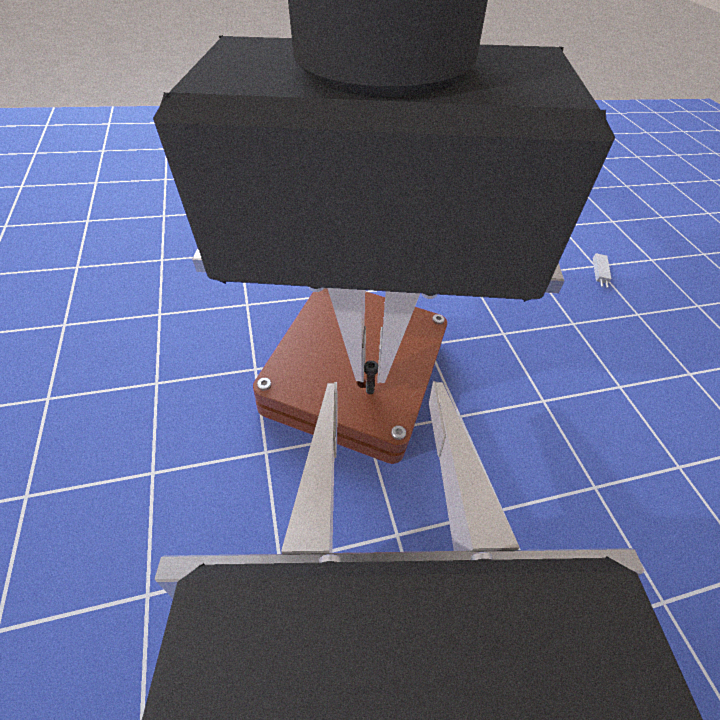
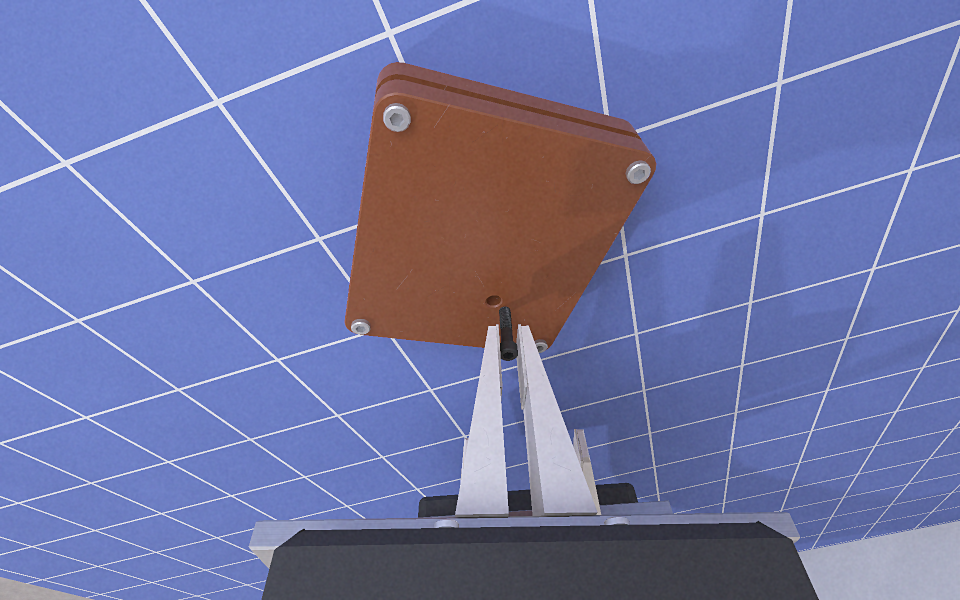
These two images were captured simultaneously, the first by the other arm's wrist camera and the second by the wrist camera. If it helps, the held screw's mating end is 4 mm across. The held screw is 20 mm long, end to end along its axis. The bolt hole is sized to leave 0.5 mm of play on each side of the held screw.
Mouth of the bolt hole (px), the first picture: (362, 383)
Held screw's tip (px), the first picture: (370, 391)
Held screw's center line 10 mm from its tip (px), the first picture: (370, 378)
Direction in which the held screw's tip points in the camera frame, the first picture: [-0.01, 0.63, 0.78]
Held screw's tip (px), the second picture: (504, 310)
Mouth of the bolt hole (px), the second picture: (493, 301)
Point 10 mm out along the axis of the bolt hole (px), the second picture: (497, 323)
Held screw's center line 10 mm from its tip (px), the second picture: (506, 332)
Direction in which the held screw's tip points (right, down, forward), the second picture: [-0.02, -0.71, 0.70]
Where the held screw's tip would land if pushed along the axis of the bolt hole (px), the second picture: (504, 309)
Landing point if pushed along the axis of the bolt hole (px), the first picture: (370, 391)
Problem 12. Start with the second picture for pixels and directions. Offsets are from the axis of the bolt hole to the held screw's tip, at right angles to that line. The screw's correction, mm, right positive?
-3 mm
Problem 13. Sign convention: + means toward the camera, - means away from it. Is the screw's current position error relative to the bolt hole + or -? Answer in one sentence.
The error is -.
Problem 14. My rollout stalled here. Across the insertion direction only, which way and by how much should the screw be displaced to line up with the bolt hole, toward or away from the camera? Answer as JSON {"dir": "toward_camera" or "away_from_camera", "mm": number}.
{"dir": "toward_camera", "mm": 5}
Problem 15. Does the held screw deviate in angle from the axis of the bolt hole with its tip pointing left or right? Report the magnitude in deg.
4° right
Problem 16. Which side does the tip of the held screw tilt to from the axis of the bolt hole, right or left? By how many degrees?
4° right
